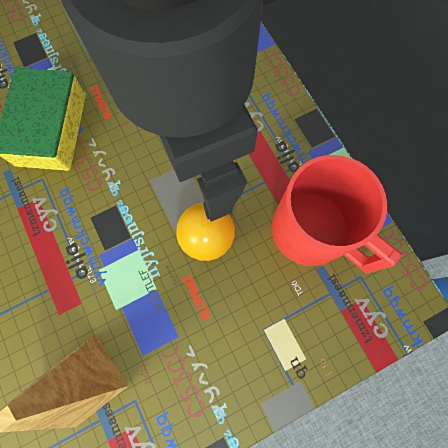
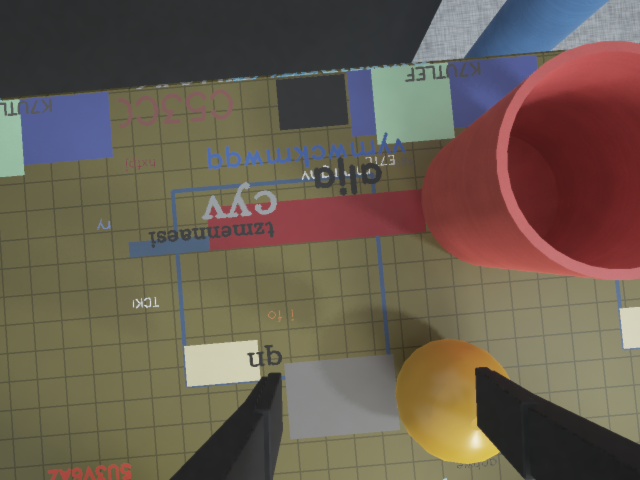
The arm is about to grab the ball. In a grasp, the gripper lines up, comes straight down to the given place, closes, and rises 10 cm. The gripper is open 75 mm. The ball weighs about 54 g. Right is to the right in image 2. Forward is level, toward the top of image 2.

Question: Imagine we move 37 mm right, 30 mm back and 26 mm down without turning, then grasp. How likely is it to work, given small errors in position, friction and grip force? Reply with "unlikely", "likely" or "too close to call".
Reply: too close to call

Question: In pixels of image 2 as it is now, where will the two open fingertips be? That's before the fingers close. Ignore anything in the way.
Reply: (368, 444) and (533, 440)
